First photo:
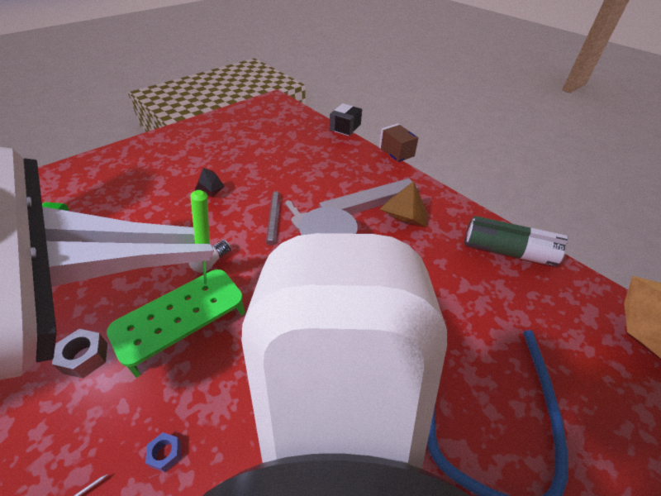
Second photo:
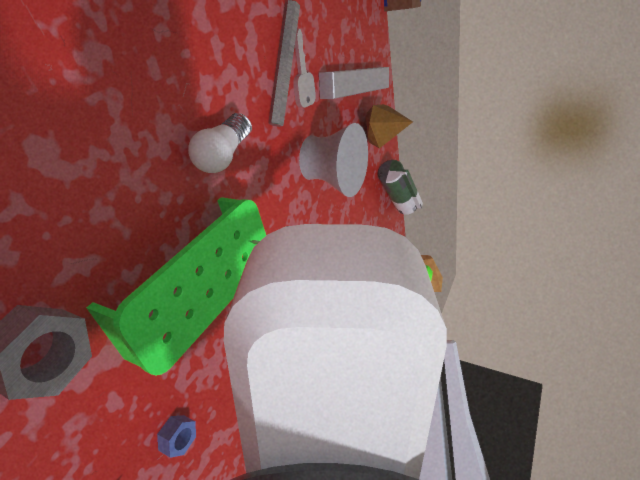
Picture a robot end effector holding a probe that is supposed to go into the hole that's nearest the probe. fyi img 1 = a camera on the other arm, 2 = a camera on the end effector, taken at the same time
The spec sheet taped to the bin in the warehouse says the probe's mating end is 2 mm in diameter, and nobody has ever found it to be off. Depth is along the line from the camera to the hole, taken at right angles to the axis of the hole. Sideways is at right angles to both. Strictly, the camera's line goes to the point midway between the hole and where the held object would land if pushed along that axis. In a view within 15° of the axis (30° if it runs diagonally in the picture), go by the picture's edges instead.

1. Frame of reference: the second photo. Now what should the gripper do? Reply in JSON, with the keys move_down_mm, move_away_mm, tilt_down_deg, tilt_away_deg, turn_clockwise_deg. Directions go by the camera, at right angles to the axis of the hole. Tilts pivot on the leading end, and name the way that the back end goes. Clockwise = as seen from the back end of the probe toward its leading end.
{"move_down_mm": -1.6, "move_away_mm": -2.0, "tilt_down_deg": 0, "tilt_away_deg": -10, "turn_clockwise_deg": 0}
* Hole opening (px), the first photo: [205, 288]
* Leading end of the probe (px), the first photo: [205, 285]
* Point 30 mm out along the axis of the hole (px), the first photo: [195, 259]
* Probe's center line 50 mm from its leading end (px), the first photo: [201, 235]
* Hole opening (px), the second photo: [237, 235]
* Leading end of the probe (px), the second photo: [248, 240]
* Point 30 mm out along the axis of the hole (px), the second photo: [291, 245]
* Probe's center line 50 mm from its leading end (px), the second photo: [352, 261]
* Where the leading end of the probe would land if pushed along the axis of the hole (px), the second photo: [239, 239]
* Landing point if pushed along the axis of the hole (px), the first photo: [207, 290]
